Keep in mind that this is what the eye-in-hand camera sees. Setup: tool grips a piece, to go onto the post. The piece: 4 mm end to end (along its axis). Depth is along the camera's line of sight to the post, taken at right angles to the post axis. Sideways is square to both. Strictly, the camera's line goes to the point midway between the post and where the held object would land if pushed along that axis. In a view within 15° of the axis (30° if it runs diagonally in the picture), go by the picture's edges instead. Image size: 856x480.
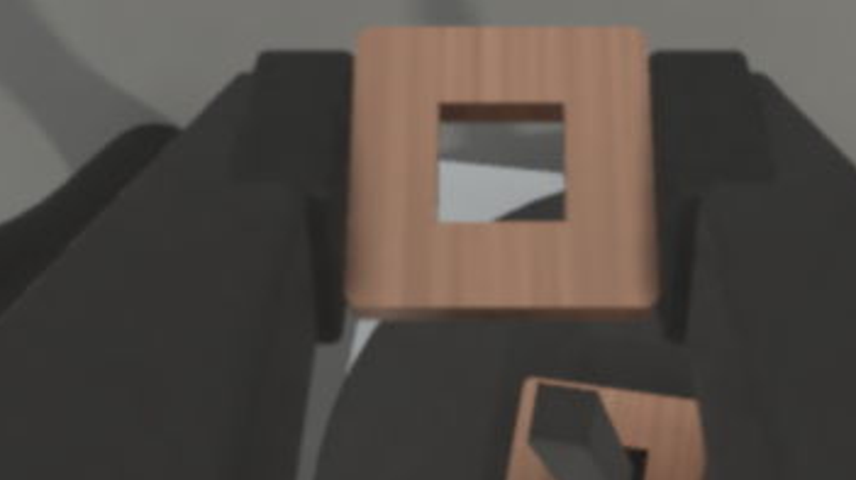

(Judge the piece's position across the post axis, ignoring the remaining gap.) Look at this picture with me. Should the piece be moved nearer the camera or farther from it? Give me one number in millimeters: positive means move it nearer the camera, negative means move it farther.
+10.0 mm
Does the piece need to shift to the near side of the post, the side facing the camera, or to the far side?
near
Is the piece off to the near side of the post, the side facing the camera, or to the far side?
far
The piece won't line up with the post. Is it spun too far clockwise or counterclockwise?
It's spun 11° too far counterclockwise.
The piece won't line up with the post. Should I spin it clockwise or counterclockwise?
Spin it 11° clockwise.
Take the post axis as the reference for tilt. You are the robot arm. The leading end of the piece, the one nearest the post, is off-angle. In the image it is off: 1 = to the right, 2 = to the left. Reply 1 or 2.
2
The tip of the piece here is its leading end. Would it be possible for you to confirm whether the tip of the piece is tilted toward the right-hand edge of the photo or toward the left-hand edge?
It is tilted toward the left-hand edge.
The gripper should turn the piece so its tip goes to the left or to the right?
So the tip goes to the right.
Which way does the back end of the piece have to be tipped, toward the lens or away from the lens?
Away from the lens
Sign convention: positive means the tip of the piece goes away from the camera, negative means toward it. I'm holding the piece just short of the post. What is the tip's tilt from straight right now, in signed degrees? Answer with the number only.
6
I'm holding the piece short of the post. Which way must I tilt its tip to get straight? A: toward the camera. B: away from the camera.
A
